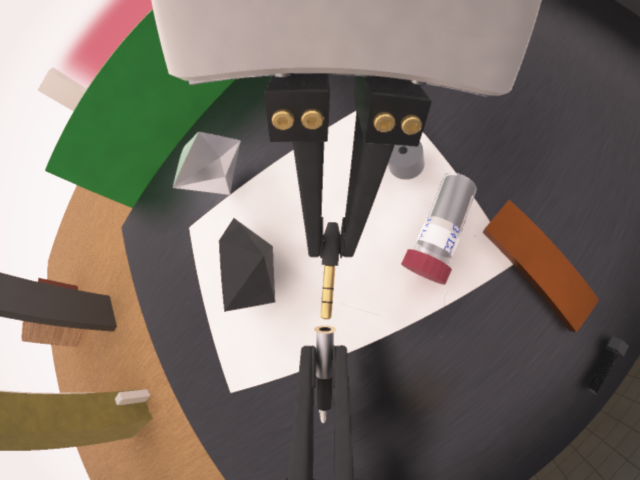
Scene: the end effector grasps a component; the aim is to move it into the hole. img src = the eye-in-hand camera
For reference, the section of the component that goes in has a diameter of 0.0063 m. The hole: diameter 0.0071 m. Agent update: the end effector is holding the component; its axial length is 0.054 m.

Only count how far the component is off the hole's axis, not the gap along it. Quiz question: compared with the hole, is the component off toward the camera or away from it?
Toward it
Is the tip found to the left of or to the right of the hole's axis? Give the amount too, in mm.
0.3 mm right
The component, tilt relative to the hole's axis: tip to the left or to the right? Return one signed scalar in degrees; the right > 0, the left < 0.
-4
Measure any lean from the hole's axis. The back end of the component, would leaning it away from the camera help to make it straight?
No
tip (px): (325, 319)
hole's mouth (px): (325, 329)
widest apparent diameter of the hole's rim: 12 px
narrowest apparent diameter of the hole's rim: 5 px
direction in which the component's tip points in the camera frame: [-0.08, 0.98, -0.19]
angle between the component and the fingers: 66 degrees
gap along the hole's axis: 7.6 mm
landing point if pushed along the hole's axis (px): (325, 331)
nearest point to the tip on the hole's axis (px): (325, 316)
